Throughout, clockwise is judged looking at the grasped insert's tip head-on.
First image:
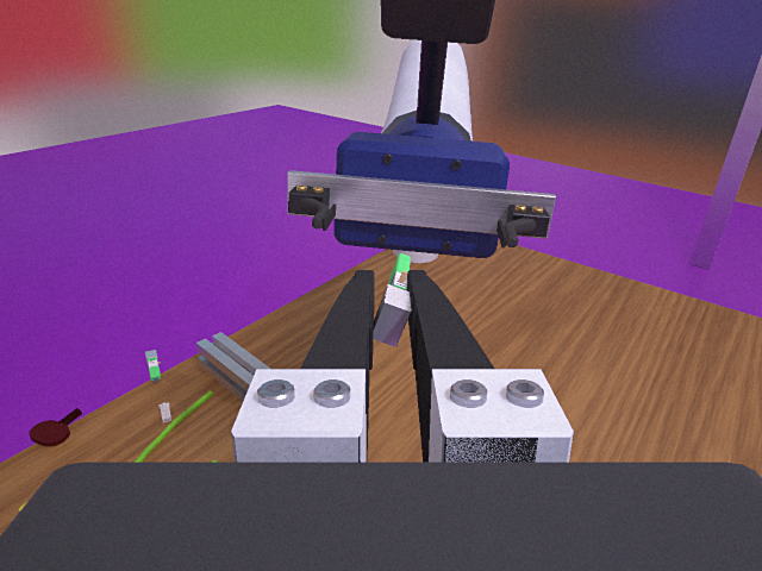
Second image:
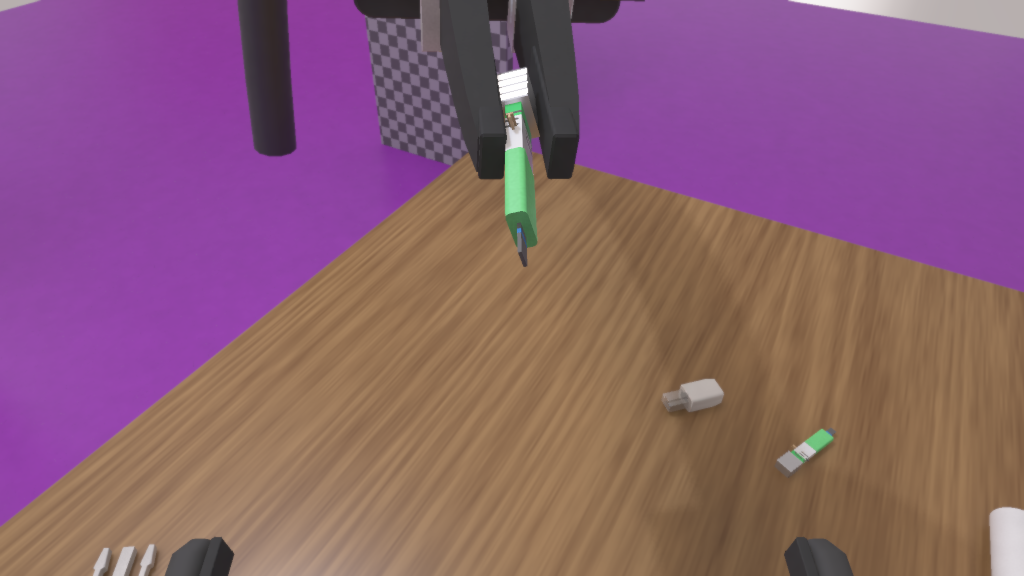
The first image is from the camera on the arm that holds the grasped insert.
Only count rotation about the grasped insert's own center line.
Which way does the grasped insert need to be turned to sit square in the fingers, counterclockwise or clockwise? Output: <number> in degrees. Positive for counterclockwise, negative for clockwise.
-20
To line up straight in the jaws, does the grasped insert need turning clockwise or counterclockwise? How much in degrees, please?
20 degrees clockwise
